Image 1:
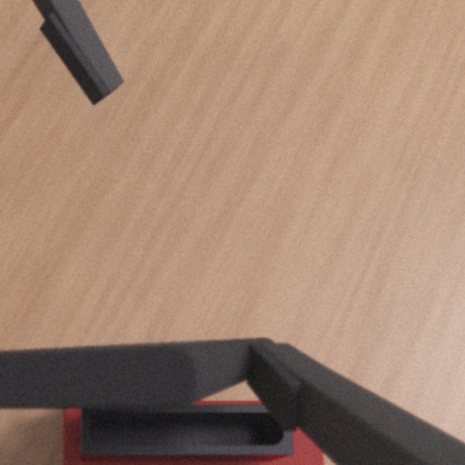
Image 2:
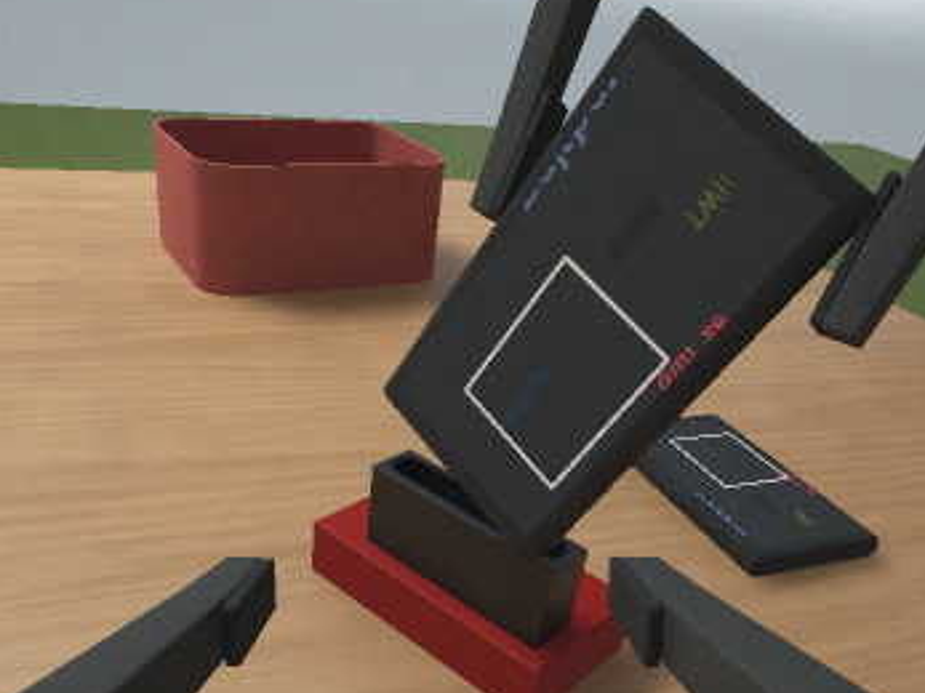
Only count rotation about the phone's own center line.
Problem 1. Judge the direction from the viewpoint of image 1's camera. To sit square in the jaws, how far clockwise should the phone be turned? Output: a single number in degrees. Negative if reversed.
3
